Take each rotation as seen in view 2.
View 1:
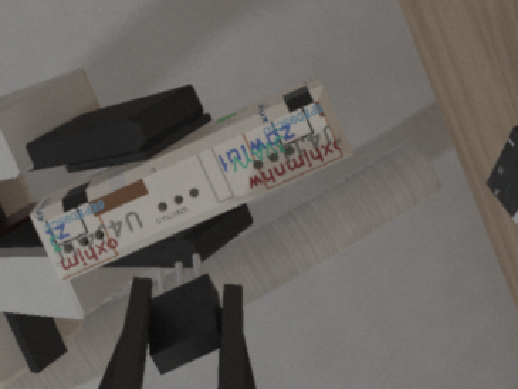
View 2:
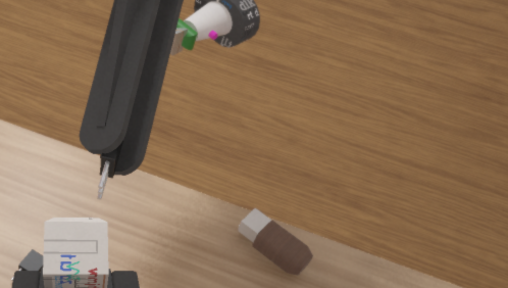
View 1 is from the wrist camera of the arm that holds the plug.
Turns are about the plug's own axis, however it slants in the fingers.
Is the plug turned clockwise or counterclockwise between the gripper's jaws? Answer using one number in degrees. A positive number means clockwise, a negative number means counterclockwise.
28

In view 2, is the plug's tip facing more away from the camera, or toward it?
toward

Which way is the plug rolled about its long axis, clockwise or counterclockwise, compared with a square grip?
clockwise
